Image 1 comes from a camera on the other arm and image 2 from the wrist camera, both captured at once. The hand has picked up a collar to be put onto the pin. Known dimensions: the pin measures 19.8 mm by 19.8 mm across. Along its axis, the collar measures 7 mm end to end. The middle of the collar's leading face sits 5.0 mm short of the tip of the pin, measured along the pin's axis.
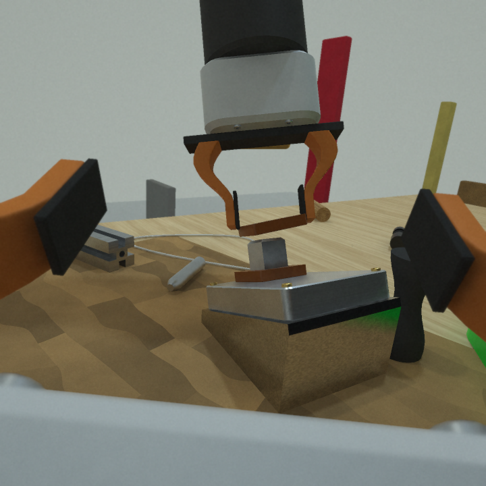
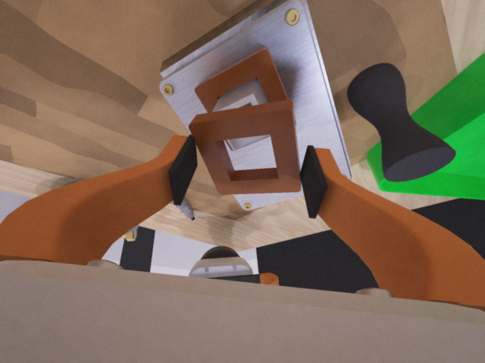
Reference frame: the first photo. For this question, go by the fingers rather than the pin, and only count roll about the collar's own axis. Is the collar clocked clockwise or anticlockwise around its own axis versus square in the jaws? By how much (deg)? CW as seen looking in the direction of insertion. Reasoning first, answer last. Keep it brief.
Across its leading end, its midline runs from [246, 236] to [296, 225]
Square in the fingers, that would run from [245, 236] to [298, 225]
So it's rolled about 18° anticlockwise
So: 18 degrees anticlockwise

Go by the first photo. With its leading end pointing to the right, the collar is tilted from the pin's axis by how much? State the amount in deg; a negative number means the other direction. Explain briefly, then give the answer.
Leading end at [271, 230]
10 mm back along its center line: [269, 216]
If it were straight, that would be at [270, 216]
The difference has a component of 1.1 px to the left
At about 1.43 px/mm, that's 1.1 / 1.43 = 0.8 mm
Its tail end leans asin(0.8 / 10) = 5° that way, so its leading end points to the right
So: +5

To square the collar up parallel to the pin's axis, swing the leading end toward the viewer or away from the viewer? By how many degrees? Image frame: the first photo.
5 degrees toward

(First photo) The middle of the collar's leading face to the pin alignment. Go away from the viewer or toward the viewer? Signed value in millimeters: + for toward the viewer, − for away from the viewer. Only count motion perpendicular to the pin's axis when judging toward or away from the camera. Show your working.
The first photo: leading end at [271, 230], pin at [265, 239]
The second photo: leading end at [251, 149], pin at [241, 127]
Let g be the gap along the axis, d the offset away from the first photo's camera, and s the offset to the right in the first photo
s ≈ 5.3 mm
In the first photo it looks 5.3 mm out along the axis: 1.0 g - 0.04 d = 5.3
In the second photo it looks 8.0 mm out along the axis: 0.45 g - 0.89 d - 0.11 s = 8.0
Solving: g = 5.0 mm, d = -7.1 mm
So: -7.1

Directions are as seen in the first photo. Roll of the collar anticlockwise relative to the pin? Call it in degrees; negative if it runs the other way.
-14

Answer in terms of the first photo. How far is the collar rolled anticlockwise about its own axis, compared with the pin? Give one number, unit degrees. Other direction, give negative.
-14
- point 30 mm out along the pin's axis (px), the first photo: [260, 198]
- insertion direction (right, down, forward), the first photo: [0.12, 0.99, -0.04]
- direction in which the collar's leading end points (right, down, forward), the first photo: [0.20, 0.98, 0.05]
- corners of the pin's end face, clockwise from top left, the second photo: [216, 118], [250, 102], [266, 135], [234, 148]
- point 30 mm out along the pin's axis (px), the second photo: [231, 169]
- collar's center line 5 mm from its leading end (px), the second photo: [249, 156]
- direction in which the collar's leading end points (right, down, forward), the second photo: [0.19, -0.69, 0.70]
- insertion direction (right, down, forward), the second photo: [0.11, -0.63, 0.77]
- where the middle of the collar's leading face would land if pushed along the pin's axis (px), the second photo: [252, 143]
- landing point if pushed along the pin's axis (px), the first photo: [272, 238]
